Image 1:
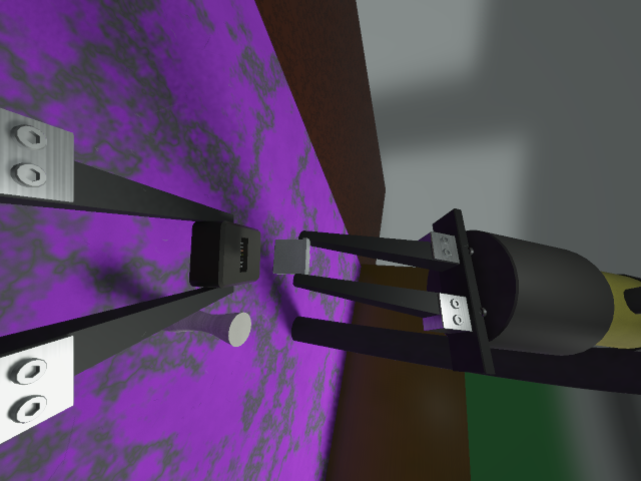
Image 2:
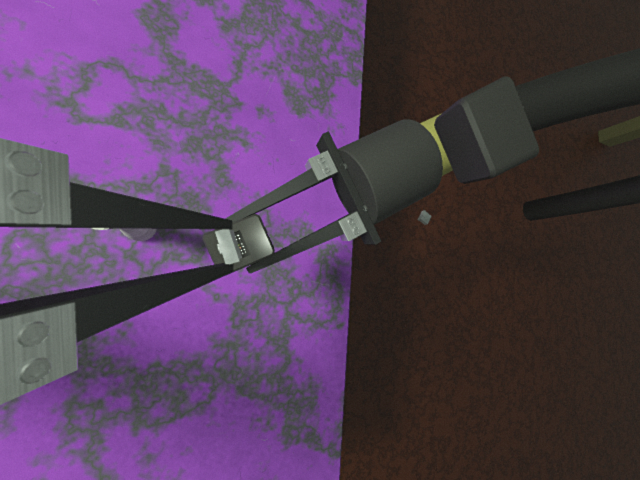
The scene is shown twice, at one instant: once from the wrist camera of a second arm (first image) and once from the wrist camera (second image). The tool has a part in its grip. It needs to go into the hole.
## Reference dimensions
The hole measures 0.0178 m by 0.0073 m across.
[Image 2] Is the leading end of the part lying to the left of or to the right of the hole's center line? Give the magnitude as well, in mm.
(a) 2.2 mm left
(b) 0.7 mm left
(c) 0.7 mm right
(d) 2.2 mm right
a
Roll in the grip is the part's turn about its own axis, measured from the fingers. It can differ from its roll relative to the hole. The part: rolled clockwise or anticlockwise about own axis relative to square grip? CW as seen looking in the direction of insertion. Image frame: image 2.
anticlockwise
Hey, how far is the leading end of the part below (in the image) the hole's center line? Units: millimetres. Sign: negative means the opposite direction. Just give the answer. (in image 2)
0.1
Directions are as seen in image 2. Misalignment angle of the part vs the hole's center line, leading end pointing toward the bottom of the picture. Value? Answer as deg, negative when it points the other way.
0
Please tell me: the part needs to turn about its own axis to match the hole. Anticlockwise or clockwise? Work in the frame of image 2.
anticlockwise
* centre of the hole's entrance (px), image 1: [244, 254]
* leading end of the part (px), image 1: [276, 256]
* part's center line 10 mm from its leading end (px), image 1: [294, 257]
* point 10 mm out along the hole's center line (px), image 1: [262, 255]
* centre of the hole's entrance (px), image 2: [240, 244]
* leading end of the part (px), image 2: [232, 245]
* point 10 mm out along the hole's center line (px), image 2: [237, 245]
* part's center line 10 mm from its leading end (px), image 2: [229, 246]
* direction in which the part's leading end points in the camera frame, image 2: [-0.19, -0.01, 0.98]
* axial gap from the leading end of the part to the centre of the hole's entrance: 16.6 mm
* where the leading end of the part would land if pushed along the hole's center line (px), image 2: [236, 244]
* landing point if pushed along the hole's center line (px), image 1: [246, 256]
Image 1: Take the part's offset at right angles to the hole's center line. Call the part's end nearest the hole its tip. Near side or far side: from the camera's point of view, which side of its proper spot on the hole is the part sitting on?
Far side
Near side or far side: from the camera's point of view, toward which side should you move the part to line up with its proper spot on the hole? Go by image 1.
Near side
